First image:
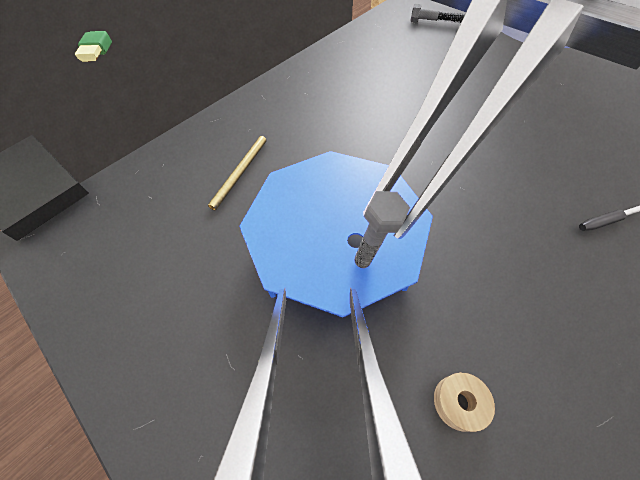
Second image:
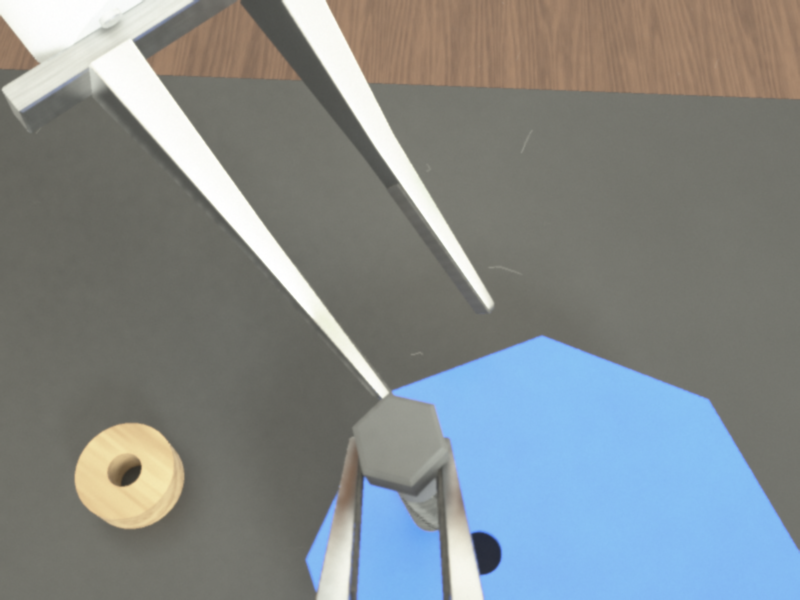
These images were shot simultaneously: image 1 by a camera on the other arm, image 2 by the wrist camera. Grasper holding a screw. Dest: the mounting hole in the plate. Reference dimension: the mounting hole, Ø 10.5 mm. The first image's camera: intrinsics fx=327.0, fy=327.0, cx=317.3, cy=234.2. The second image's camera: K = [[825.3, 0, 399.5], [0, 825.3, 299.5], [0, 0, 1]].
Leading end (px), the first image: (362, 260)
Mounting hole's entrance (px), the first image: (356, 240)
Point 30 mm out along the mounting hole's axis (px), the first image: (359, 211)
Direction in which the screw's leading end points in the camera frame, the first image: [-0.06, 0.44, 0.90]
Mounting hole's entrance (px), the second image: (480, 552)
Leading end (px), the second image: (431, 512)
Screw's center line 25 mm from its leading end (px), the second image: (419, 486)
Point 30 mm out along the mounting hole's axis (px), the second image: (492, 526)
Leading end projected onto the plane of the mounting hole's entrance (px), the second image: (430, 514)
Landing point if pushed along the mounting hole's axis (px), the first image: (362, 262)
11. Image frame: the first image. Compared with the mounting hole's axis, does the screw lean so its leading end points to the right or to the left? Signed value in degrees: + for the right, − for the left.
-6.4
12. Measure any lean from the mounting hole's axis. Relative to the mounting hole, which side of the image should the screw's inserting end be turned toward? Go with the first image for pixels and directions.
Right
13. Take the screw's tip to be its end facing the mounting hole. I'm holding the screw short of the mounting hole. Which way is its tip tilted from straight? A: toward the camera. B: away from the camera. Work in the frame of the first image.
B
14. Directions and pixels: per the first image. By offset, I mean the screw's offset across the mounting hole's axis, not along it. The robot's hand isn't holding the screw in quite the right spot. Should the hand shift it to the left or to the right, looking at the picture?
It should shift it to the left.
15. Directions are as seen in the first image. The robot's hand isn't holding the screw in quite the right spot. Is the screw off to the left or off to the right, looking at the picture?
It's off to the right.
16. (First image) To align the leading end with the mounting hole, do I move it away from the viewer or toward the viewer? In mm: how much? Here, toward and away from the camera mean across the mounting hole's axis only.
13.8 mm away
